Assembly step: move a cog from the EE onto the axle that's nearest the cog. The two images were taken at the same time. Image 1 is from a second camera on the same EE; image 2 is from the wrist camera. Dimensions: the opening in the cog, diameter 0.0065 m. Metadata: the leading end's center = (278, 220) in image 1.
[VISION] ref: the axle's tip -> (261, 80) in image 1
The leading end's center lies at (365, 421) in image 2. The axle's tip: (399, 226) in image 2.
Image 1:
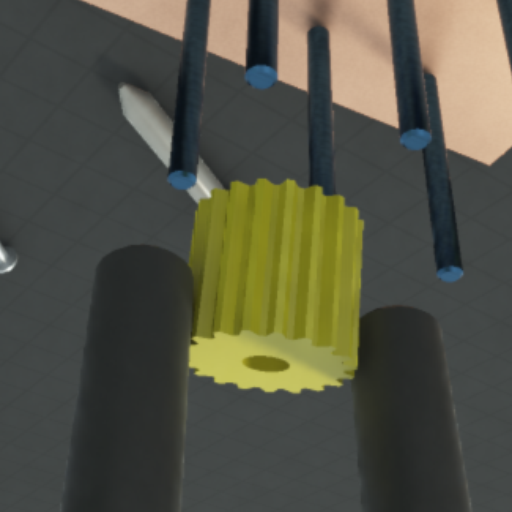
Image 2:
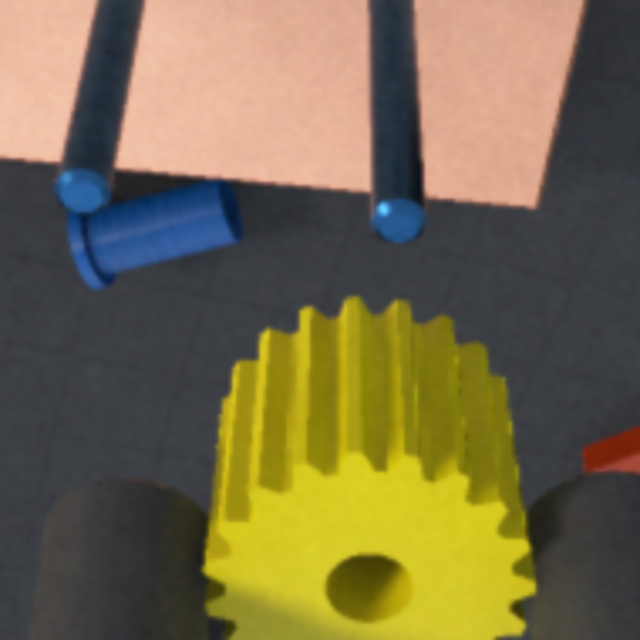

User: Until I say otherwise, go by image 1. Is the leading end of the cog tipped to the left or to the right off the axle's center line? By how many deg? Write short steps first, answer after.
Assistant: Leading end at (278, 220)
20 mm back along its center line: (267, 351)
If it were straight, that would be at (277, 341)
The difference has a component of 10.3 px to the left
At about 7.46 px/mm, that's 10.3 / 7.46 = 1.4 mm
Its tail end leans asin(1.4 / 20) = 4° that way, so its leading end points to the right
=> 4° right
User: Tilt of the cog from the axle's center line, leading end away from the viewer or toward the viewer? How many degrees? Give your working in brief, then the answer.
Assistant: Leading end at (278, 220)
20 mm back along its center line: (267, 351)
If it were straight, that would be at (277, 341)
The difference has a component of 12.3 px away from the viewer
At about 3.72 px/mm, that's 12.3 / 3.72 = 3.3 mm
Its tail end leans asin(3.3 / 20) = 9° that way, so its leading end points toward the viewer
=> 9° toward
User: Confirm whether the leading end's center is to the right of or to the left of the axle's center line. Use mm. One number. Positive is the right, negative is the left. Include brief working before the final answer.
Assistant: Leading end at (278, 220), axle at (261, 80)
Gap along the axis ≈ 27.2 mm
Pushed straight on, it lands at (280, 86)
Its miss has a component of 18.9 px to the right
Scale that way ≈ 6.11 px/mm
Offset = 18.9 / 6.11 = 3.1 mm
=> +3.1
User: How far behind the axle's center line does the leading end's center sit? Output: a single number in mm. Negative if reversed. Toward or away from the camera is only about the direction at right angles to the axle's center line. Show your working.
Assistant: Image 1: leading end at (278, 220), axle at (261, 80)
Image 2: leading end at (365, 421), axle at (399, 226)
Let g be the gap along the axis, d the offset away from image 1's camera, and s the offset to the right in image 1
s ≈ 3.1 mm
In image 1 it looks 20.2 mm out along the axis: 0.71 g + 0.71 d - 0.01 s = 20.2
In image 2 it looks 16.4 mm out along the axis: 0.61 g - 0.75 d + 0.26 s = 16.4
Solving: g = 27.2 mm, d = 1.3 mm
=> +1.3
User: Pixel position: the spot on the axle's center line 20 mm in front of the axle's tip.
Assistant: (258, 175)
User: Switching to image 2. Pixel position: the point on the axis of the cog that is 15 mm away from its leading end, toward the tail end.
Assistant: (368, 531)
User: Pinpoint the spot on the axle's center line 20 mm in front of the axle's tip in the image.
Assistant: (404, 365)
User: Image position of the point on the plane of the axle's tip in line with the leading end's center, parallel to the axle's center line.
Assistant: (364, 224)
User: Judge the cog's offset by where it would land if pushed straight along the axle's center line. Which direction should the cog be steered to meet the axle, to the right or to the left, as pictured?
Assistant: It should be steered to the right.
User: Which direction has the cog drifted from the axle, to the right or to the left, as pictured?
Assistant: It has drifted to the left.
